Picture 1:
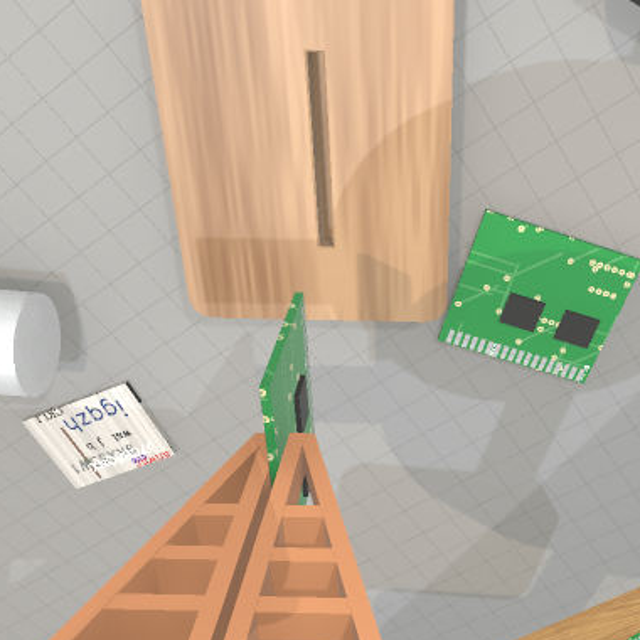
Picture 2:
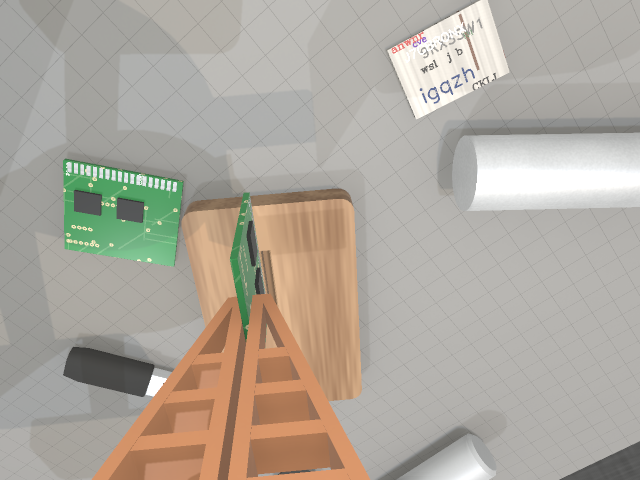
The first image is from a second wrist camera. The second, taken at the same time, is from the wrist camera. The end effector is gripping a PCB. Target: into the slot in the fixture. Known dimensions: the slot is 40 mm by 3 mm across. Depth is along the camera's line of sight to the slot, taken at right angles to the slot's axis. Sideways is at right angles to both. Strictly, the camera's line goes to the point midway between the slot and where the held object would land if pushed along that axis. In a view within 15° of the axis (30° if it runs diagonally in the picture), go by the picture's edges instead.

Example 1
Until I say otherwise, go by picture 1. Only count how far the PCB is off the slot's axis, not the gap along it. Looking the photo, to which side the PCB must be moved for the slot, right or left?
Left

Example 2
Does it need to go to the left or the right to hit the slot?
left

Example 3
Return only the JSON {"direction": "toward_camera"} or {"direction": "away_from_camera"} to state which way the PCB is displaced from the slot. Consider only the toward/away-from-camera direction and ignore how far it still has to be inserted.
{"direction": "away_from_camera"}

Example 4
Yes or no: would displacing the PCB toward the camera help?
Yes
